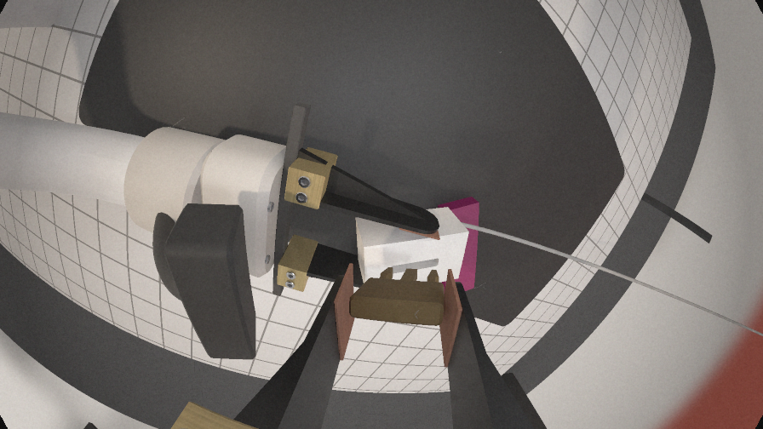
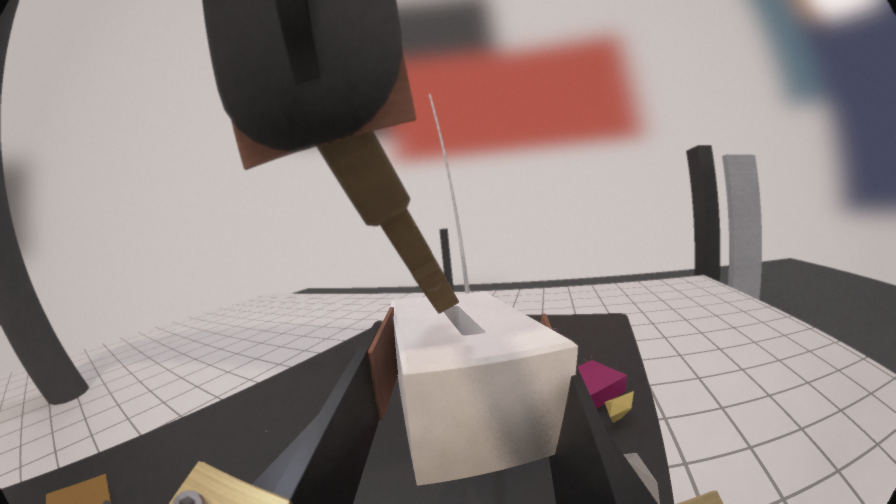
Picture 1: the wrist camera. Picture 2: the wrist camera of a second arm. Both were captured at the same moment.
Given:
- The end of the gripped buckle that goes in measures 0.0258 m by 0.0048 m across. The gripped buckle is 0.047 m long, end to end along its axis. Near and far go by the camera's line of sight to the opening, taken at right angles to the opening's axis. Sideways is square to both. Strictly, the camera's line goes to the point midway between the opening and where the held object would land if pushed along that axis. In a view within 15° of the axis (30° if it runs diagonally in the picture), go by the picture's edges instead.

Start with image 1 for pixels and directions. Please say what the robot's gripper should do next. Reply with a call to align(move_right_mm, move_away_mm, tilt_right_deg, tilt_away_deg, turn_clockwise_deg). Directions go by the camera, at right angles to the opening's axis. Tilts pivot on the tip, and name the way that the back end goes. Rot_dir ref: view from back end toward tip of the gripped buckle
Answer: align(3.1, 9.1, 12, 36, -1)
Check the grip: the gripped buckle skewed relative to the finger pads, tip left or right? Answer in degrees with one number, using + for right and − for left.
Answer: 8
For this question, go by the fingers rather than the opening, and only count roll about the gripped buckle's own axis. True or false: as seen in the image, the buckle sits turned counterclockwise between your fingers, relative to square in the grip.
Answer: True
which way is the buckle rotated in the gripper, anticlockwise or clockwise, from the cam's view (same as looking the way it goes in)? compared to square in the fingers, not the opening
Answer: anticlockwise
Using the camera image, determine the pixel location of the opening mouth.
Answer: (415, 266)
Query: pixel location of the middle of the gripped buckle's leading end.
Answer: (411, 273)
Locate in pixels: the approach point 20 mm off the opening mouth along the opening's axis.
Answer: (428, 293)
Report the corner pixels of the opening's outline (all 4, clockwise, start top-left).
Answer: (391, 266), (439, 258), (437, 265), (390, 273)
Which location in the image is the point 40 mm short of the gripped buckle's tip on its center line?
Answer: (397, 304)
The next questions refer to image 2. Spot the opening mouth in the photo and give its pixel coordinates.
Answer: (459, 318)
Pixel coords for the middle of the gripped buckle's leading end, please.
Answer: (433, 277)
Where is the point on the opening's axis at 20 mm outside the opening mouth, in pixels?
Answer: (456, 239)
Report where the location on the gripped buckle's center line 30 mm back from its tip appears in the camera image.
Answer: (364, 161)
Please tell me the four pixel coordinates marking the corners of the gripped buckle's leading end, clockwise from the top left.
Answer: (413, 257), (430, 248), (459, 302), (438, 314)
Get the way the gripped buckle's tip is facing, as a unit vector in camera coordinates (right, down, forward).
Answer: [0.40, 0.73, 0.55]
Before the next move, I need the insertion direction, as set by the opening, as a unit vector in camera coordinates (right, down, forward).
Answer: [0.04, 1.00, 0.08]
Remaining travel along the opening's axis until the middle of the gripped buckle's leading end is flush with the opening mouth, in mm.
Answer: 12.2 mm
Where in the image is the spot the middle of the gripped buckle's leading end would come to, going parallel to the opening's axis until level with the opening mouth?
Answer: (436, 328)
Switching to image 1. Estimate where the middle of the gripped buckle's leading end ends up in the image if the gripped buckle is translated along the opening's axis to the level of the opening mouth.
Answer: (404, 257)
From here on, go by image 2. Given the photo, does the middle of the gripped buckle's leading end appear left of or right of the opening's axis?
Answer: left
